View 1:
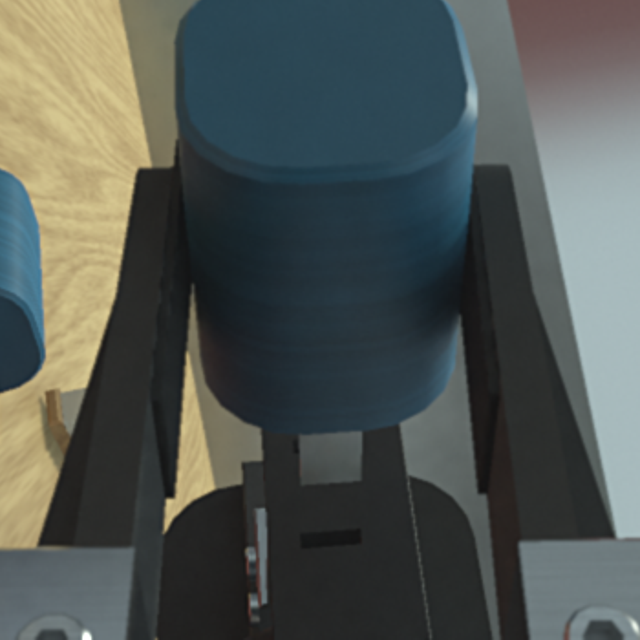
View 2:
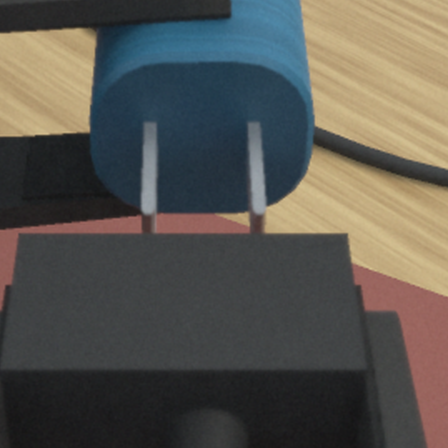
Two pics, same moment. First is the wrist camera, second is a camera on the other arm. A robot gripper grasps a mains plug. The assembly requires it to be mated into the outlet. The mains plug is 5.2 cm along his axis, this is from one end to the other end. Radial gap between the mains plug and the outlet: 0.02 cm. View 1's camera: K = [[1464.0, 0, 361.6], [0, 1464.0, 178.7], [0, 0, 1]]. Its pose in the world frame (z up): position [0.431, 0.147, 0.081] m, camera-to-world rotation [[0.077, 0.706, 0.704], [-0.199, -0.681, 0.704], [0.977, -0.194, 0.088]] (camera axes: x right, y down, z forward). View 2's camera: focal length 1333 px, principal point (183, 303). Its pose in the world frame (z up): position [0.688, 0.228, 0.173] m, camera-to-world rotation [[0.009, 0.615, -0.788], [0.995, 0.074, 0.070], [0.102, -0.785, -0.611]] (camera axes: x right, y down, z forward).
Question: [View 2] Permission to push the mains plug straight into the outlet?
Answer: Yes. It's lined up and straight, so push it straight in.

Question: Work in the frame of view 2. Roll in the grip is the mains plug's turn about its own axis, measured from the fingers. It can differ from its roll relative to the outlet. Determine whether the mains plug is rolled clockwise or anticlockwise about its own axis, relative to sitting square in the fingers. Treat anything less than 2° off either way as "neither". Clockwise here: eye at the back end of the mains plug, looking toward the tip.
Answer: Anticlockwise
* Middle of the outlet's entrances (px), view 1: (326, 490)
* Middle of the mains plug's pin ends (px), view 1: (325, 430)
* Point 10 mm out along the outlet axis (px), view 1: (325, 437)
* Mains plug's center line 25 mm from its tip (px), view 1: (324, 274)
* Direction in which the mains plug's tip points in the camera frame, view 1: [-0.01, 0.72, 0.69]
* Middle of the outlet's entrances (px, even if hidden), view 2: (203, 299)
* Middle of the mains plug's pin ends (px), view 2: (203, 232)
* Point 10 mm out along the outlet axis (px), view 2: (202, 239)
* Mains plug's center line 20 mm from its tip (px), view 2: (201, 129)
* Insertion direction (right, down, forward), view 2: [0.00, 0.68, -0.73]
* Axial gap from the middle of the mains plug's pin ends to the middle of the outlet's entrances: 11.3 mm
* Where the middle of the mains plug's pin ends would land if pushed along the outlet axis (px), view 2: (204, 299)
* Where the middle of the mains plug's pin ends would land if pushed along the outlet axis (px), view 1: (326, 489)
